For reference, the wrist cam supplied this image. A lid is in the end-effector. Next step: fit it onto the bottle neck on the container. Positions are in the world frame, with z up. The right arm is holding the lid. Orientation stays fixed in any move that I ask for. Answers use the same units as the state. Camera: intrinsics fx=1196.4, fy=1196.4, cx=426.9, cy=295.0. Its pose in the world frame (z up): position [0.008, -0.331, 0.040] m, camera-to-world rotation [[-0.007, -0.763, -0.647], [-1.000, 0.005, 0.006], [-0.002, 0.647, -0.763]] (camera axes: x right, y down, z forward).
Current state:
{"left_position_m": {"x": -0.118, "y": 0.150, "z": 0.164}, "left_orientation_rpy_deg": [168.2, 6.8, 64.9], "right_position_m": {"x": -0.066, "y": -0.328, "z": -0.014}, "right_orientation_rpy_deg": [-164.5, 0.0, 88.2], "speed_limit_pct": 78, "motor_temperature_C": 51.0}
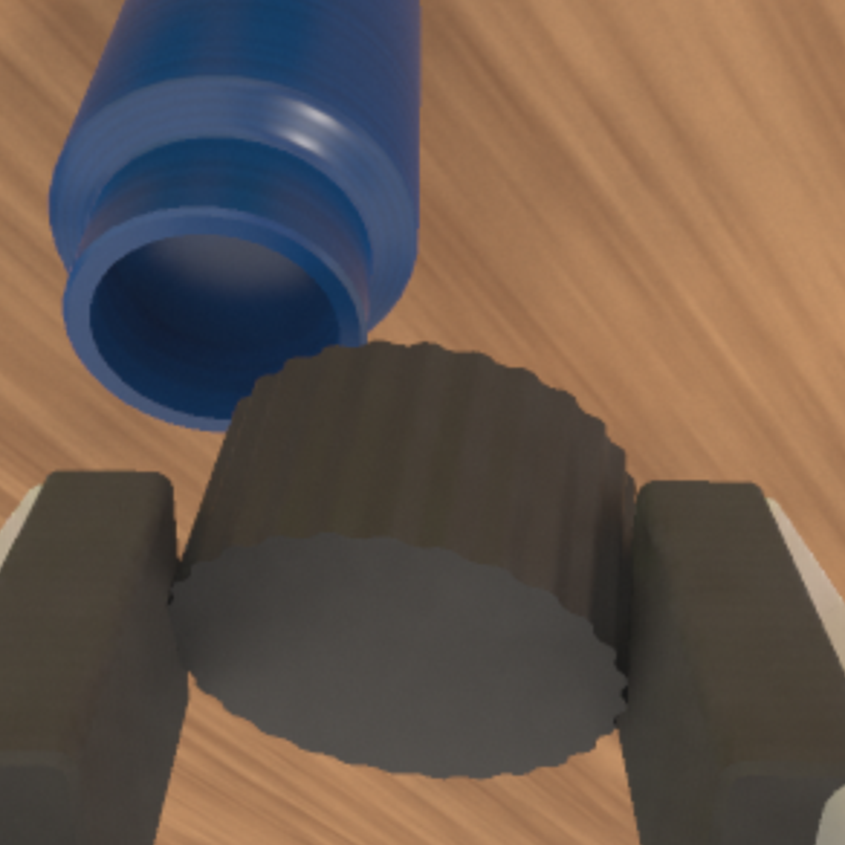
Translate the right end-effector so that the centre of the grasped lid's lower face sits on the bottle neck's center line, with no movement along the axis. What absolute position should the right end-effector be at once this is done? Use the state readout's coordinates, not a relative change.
{"x": -0.064, "y": -0.309, "z": -0.014}
